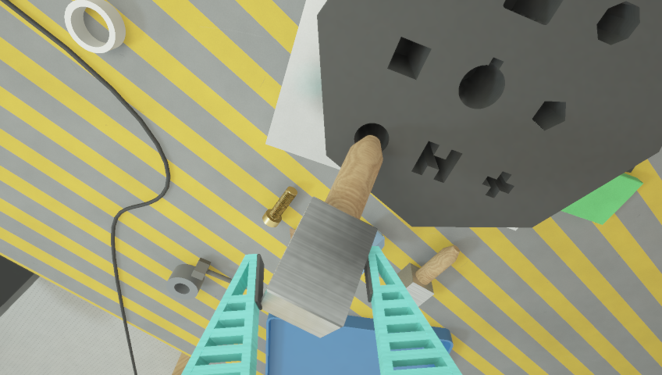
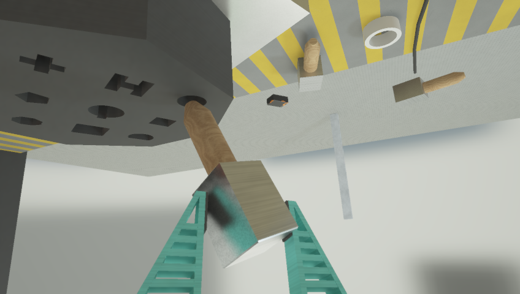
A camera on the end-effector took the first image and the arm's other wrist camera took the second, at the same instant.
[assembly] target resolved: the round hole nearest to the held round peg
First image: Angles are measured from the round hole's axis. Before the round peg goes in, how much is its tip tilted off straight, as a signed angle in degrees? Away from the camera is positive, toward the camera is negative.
-18.8°
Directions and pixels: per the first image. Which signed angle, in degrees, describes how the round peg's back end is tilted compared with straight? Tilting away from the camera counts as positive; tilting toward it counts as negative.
+18.8°
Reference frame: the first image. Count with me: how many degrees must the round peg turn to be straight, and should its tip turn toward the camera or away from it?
18.8 degrees, away from the camera.
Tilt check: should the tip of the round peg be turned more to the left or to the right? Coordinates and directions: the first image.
left
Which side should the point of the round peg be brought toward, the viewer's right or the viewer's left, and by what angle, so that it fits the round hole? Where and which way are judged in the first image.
The viewer's left, 19.2°
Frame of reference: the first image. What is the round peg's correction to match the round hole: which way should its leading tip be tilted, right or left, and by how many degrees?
Left, 19.2 degrees
